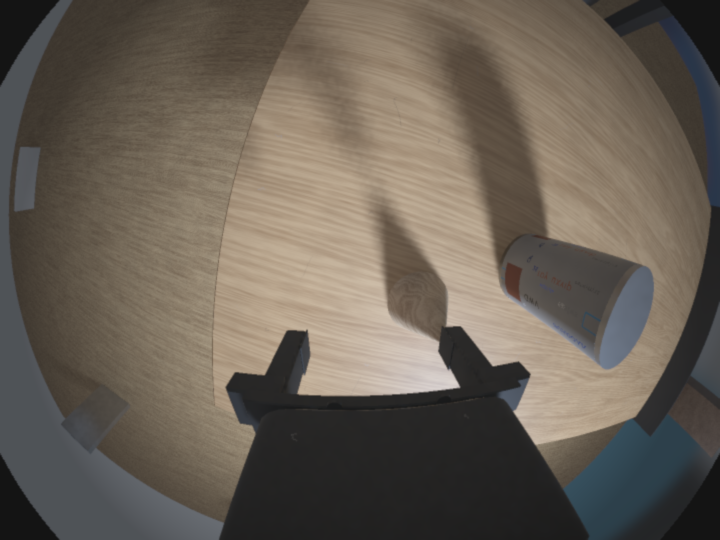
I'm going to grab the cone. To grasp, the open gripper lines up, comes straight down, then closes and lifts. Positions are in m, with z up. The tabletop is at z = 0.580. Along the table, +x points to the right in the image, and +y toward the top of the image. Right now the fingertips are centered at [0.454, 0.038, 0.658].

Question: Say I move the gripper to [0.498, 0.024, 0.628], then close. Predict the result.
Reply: It's held firmly, and lifts cleanly.

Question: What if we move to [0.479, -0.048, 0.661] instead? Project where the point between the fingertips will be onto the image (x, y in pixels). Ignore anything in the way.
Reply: [407, 442]

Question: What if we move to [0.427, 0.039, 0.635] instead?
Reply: [328, 321]

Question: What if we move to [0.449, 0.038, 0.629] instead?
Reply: [364, 319]

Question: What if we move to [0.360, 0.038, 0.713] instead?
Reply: [159, 395]
